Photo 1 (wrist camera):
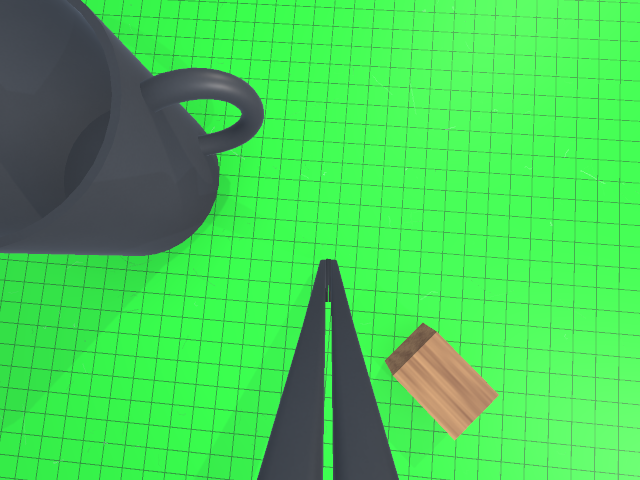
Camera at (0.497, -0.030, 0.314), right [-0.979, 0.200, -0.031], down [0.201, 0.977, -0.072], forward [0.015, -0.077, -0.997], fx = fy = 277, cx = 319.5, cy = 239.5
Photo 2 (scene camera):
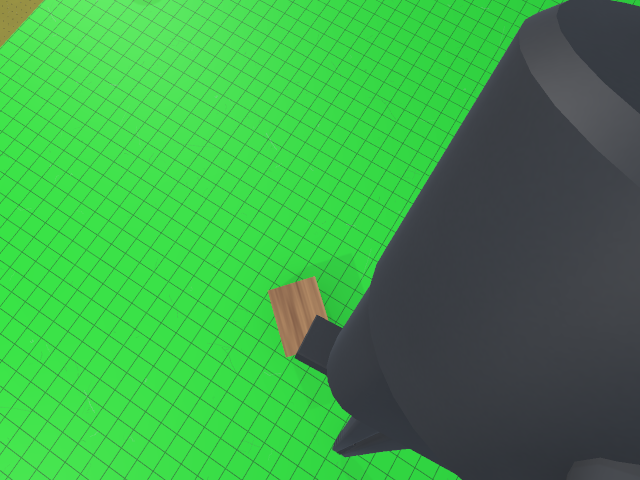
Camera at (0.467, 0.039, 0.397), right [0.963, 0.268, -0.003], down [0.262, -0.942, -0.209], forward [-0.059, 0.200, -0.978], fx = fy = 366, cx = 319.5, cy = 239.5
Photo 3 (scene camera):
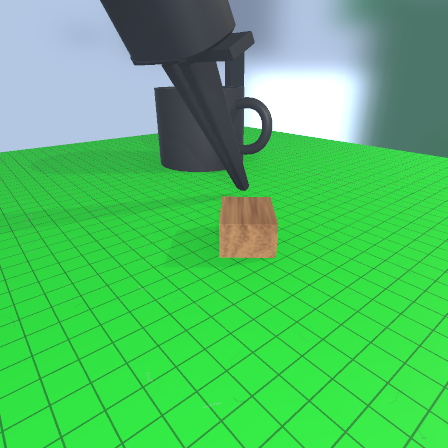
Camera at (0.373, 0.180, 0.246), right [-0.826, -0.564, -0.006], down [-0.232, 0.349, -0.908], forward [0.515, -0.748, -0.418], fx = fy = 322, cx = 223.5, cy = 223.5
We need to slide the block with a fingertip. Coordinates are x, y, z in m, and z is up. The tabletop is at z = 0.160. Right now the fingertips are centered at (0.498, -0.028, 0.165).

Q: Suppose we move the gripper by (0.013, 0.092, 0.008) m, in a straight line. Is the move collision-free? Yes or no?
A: Yes

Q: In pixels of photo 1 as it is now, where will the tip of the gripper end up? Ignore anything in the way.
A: (341, 457)

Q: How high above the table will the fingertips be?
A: 0.013 m

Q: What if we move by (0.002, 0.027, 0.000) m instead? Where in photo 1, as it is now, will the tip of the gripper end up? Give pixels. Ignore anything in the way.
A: (334, 313)

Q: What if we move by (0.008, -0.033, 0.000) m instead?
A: (301, 207)

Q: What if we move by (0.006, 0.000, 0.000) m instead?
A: (316, 265)
